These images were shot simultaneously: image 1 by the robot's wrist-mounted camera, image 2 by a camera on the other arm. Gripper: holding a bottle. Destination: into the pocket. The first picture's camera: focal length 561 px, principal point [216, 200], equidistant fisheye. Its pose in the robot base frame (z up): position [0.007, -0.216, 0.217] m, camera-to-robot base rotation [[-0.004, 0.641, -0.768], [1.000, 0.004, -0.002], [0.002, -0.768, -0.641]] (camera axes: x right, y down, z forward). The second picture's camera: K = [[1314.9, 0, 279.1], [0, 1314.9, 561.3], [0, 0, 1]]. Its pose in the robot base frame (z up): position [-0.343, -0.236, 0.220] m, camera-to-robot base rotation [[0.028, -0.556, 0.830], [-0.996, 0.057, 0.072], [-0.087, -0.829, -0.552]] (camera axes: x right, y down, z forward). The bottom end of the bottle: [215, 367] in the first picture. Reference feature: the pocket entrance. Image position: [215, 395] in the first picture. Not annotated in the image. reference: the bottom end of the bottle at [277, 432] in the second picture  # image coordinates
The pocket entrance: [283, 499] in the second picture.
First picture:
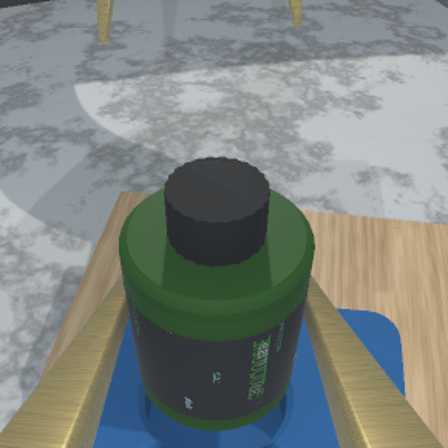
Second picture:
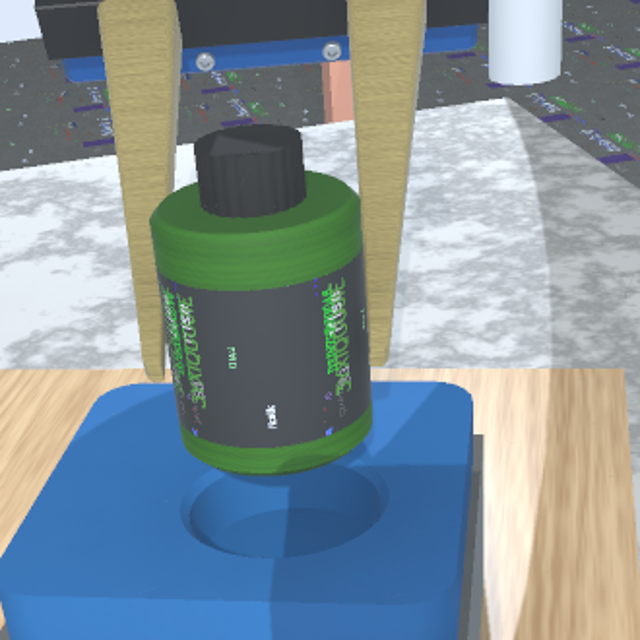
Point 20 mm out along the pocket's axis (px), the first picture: [215, 359]
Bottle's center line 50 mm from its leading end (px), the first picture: [216, 241]
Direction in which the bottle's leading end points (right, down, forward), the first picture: [0.00, 0.77, 0.64]
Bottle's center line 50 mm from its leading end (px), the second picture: [255, 215]
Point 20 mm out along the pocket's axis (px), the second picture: [276, 423]
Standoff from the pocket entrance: 17 mm
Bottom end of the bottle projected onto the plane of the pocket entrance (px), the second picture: [284, 498]
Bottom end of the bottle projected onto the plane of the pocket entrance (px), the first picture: [215, 397]
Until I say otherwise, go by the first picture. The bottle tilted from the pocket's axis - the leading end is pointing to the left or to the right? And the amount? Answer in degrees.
0 deg
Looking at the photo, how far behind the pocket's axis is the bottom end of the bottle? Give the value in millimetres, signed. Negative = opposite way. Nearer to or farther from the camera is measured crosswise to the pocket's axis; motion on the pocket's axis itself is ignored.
-1
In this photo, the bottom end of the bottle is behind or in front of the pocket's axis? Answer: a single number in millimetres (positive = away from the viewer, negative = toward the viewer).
-1
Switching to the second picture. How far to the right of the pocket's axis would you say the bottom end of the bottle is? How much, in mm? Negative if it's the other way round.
0
